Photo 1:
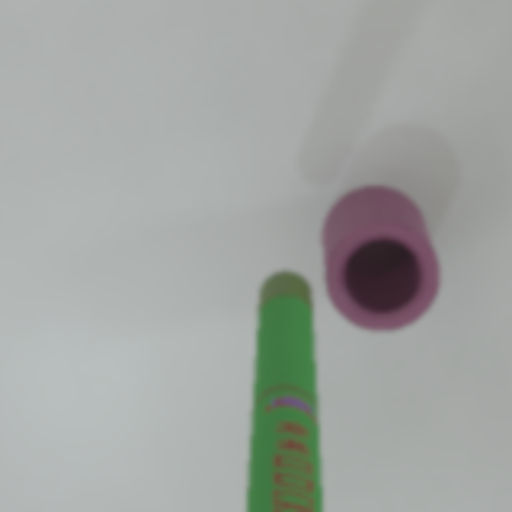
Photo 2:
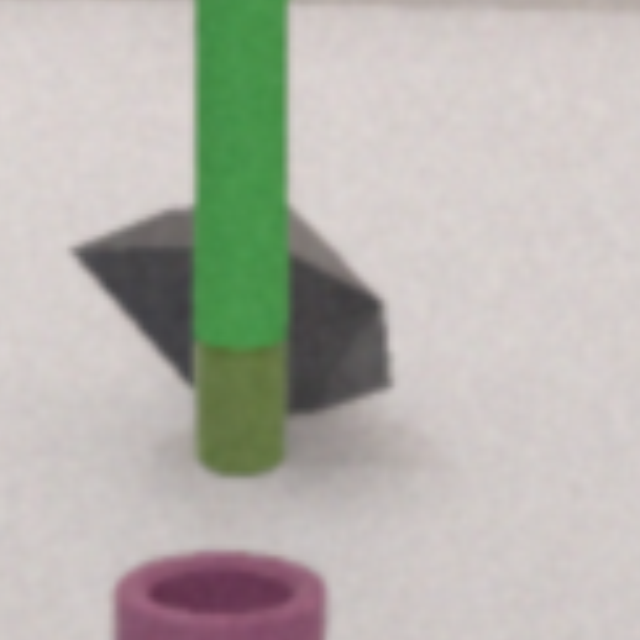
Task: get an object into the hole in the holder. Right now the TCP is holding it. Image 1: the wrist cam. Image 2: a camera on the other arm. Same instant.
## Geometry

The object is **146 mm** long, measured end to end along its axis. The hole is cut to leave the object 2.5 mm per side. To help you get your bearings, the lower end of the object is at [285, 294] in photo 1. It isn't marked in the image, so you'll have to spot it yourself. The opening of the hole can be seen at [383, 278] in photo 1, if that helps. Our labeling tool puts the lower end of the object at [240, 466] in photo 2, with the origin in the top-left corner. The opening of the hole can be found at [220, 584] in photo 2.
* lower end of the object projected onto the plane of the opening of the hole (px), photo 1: [285, 282]
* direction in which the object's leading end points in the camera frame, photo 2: [-0.01, 0.97, 0.23]
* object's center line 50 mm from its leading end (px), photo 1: [285, 403]

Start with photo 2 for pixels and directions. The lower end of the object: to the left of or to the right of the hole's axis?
right

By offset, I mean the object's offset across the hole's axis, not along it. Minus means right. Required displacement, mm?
2.1 mm
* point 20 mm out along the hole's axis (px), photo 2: [220, 395]
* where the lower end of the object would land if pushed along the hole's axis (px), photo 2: [240, 527]
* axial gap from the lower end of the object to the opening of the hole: 6.9 mm
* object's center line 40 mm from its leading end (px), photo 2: [242, 101]
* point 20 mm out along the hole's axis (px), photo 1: [390, 314]

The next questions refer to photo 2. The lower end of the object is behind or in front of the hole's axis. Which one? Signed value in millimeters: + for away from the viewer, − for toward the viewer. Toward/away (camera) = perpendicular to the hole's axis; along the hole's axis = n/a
18.2

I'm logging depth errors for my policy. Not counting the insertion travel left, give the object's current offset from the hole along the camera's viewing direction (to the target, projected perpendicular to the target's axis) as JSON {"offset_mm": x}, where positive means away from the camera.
{"offset_mm": 18.2}

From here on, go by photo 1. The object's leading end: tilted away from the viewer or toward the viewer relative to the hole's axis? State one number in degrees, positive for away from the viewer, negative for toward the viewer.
0
